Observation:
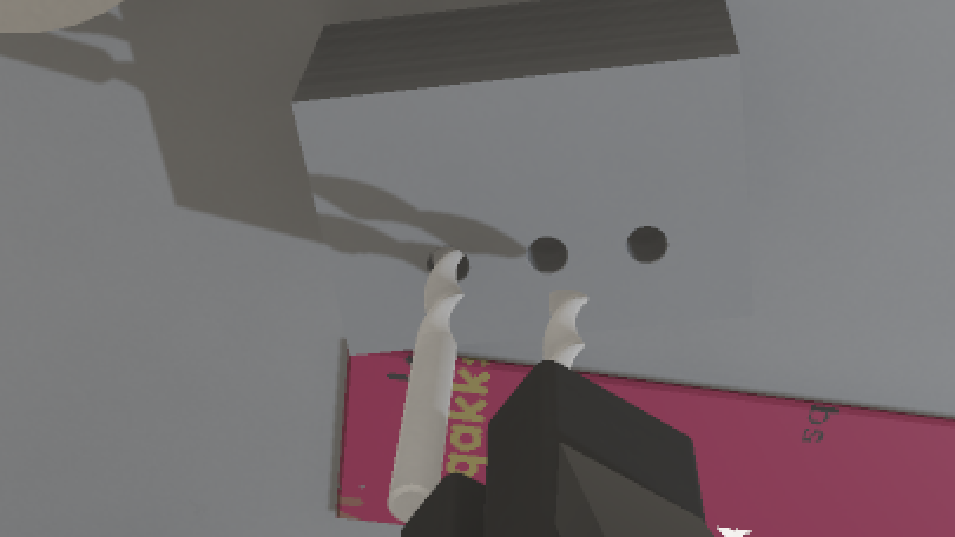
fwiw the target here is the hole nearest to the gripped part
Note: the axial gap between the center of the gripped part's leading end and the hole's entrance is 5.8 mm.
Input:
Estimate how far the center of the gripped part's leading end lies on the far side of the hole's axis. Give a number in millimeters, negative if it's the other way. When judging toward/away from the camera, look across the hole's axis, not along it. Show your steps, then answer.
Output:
Leading end at (568, 297), hole at (547, 255)
Gap along the axis ≈ 5.8 mm
Pushed straight in, it lands at (569, 267)
Its miss has a component of 11.9 px farther from the camera
Scale that way ≈ 9.37 px/mm
Offset = 11.9 / 9.37 = 1.3 mm
Final answer: 1.3

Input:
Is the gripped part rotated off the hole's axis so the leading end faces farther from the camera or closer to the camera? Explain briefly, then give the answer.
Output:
If it were straight, the gripped part would be seen about 29° from end-on
It's seen about 26° from end-on
Its tail end leans 29 - 26 = 3° closer to the camera, so its leading end points farther from the camera
Final answer: Farther

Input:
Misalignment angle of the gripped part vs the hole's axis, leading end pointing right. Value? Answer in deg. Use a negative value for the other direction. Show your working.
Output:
Leading end at (568, 297)
10 mm back along its center line: (563, 348)
If it were straight, that would be at (568, 354)
The difference has a component of 5.3 px left
At about 11.63 px/mm, that's 5.3 / 11.63 = 0.5 mm
Its tail end leans asin(0.5 / 10) = 3° that way, so its leading end points right
Final answer: 3

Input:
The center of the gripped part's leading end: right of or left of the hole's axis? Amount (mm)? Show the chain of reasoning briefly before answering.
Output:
Leading end at (568, 297), hole at (547, 255)
Gap along the axis ≈ 5.8 mm
Pushed straight in, it lands at (569, 267)
Its miss has a component of 22.1 px right
Scale that way ≈ 10.54 px/mm
Offset = 22.1 / 10.54 = 2.1 mm
Final answer: Right, 2.1 mm
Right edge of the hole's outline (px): (567, 255)
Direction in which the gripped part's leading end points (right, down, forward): [0.04, -0.50, 0.86]
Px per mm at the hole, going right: 10.6
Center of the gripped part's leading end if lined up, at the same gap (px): (546, 284)
